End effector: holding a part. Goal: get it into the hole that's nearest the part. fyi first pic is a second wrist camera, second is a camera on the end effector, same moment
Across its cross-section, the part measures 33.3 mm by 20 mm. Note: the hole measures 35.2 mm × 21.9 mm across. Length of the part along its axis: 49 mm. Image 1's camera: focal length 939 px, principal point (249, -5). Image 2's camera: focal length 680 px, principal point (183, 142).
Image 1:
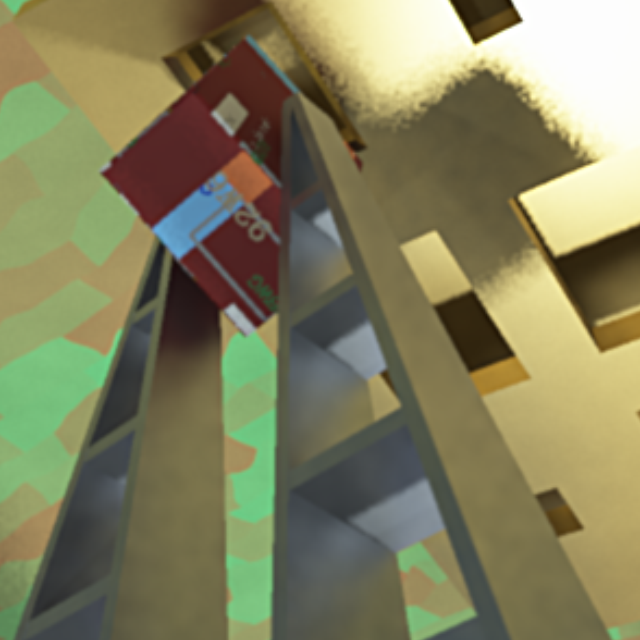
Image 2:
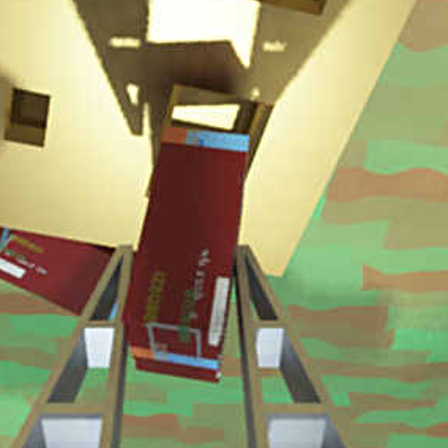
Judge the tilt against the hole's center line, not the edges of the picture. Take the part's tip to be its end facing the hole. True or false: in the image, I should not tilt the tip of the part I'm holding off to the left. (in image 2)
False

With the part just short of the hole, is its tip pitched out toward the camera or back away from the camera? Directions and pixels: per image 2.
Out toward the camera

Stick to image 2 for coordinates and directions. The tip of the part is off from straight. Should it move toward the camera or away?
away

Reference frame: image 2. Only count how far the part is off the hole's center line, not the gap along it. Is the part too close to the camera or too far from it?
Too close

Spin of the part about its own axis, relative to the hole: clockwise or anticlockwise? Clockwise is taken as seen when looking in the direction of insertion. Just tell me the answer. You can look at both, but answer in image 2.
Anticlockwise

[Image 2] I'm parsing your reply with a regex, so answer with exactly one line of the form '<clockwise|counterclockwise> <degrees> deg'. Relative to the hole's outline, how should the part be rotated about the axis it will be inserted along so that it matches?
clockwise 13 deg

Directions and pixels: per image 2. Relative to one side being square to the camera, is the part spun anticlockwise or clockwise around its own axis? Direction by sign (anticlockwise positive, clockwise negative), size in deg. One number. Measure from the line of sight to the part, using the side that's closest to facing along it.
6

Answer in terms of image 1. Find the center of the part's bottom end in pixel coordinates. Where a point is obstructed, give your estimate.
(268, 129)

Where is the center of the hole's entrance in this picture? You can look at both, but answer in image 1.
(266, 103)

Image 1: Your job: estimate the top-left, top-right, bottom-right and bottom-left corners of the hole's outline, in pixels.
(174, 61), (267, 12), (355, 144), (264, 186)

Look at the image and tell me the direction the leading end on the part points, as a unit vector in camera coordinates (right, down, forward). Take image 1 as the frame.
[0.17, -0.12, 0.98]

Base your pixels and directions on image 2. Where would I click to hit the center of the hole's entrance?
(206, 153)

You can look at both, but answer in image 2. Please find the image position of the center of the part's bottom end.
(207, 167)

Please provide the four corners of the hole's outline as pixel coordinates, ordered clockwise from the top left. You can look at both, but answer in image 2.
(180, 91), (265, 109), (228, 208), (152, 193)

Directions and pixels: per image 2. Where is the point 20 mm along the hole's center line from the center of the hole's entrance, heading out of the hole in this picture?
(205, 205)

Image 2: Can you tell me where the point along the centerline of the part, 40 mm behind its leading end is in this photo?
(180, 317)

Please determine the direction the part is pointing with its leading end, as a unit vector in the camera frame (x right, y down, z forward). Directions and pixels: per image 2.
[0.17, -0.81, 0.56]

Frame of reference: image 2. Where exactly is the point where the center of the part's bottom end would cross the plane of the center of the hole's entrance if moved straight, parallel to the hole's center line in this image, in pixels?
(207, 149)

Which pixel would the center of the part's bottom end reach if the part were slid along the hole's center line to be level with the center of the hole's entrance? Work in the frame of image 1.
(270, 109)
